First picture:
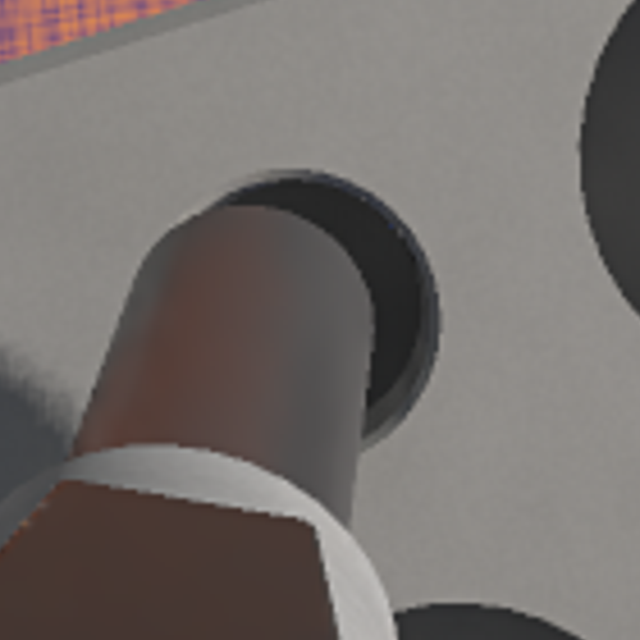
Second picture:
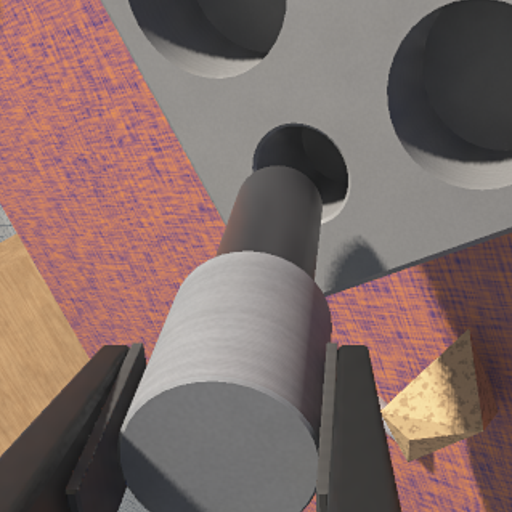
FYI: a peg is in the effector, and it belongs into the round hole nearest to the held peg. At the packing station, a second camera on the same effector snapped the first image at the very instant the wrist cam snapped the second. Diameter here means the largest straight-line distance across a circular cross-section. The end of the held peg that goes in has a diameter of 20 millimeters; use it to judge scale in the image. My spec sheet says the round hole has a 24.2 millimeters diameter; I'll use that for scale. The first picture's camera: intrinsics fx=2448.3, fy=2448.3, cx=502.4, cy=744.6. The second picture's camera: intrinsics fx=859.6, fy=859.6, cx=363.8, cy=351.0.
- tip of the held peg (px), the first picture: (251, 324)
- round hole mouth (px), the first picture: (292, 320)
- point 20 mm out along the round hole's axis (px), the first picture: (285, 332)
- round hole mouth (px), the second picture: (300, 175)
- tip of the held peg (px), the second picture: (279, 207)
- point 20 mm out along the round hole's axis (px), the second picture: (267, 204)
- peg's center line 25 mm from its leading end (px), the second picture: (269, 251)
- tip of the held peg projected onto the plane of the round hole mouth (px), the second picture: (301, 187)
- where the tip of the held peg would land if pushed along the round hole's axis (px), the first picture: (257, 316)

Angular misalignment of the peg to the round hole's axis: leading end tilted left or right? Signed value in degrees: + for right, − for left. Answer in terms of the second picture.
-18.6

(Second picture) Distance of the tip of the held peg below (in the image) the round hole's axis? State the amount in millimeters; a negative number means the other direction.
3.0
